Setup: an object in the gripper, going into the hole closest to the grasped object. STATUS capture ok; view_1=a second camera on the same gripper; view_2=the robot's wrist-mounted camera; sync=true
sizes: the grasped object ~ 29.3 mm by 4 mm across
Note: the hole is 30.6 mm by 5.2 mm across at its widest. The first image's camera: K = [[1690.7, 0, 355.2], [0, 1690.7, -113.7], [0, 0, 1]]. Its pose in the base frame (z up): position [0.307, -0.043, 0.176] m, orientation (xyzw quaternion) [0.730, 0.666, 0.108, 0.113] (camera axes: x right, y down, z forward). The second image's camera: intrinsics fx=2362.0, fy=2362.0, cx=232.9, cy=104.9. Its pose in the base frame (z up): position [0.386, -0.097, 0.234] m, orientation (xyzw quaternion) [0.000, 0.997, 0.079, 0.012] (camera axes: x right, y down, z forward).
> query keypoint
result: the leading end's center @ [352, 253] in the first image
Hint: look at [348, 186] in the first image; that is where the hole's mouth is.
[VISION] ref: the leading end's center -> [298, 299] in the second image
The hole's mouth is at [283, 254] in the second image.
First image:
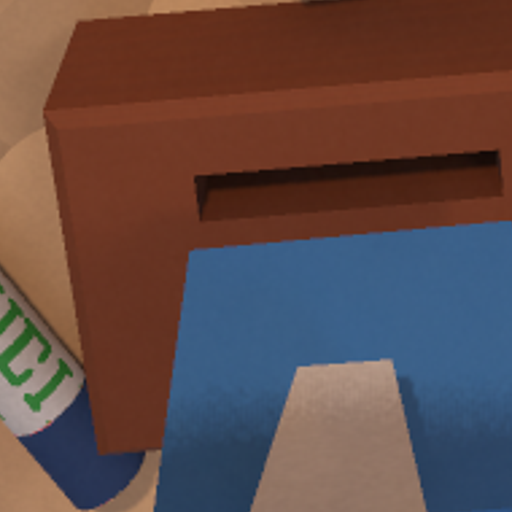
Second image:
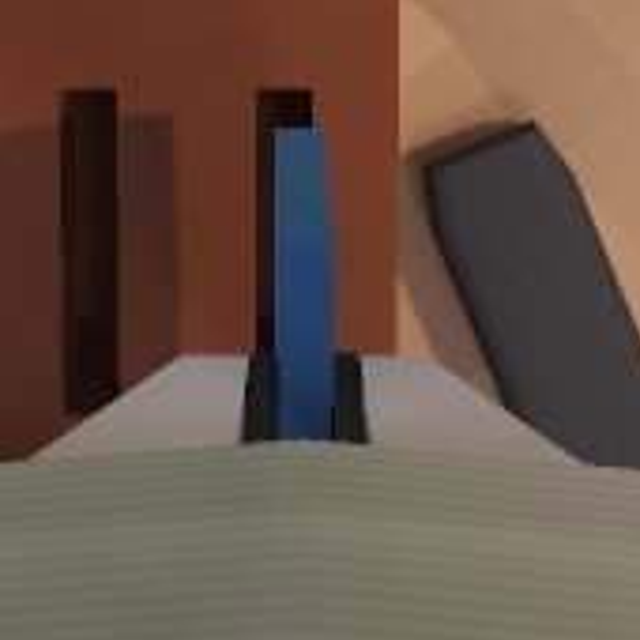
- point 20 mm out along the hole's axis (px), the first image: [349, 293]
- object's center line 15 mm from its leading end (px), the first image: [356, 345]
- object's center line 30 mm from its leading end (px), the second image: [303, 405]
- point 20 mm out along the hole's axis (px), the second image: [283, 307]
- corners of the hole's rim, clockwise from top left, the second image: [255, 88], [313, 88], [312, 417], [255, 417]
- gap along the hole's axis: 15 mm
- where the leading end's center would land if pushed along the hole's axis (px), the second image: [297, 258]
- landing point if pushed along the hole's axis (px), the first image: [351, 174]
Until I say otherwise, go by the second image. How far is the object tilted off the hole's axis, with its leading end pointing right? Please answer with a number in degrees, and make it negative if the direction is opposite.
-1
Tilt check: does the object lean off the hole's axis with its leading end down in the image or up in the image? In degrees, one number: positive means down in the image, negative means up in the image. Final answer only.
-1
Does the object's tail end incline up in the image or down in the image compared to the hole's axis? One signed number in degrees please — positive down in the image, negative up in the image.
1
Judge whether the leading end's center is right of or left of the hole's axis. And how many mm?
right, 1 mm
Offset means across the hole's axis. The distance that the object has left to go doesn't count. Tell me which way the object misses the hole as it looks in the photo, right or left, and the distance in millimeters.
Right, 1 millimeter
